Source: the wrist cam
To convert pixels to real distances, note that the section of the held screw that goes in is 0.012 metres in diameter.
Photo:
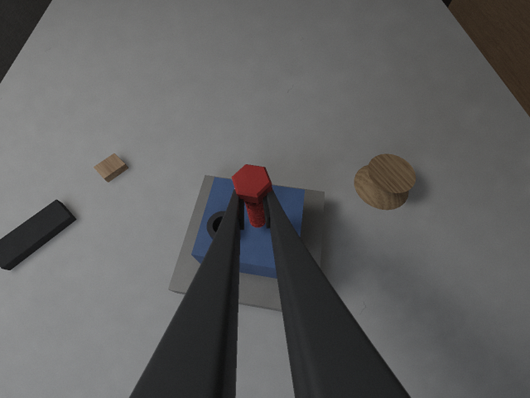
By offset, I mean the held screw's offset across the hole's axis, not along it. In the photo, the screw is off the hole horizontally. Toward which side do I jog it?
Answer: The left side

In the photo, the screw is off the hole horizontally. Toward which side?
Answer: The right side

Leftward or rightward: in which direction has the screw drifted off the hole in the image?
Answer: Rightward

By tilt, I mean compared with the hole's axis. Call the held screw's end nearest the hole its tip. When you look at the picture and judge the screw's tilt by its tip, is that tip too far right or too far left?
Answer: The tip is too far right.

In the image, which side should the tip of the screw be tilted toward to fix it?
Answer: Left
